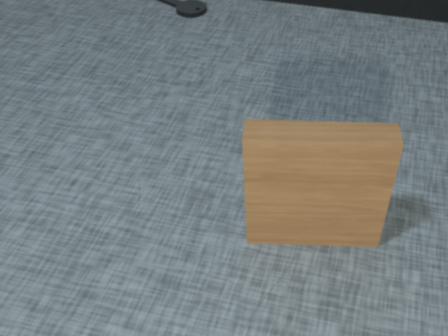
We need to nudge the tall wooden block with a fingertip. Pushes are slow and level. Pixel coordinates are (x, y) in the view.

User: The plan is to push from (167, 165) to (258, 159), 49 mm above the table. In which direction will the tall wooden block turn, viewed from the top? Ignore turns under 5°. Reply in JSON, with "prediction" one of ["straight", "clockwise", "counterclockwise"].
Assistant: {"prediction": "straight"}
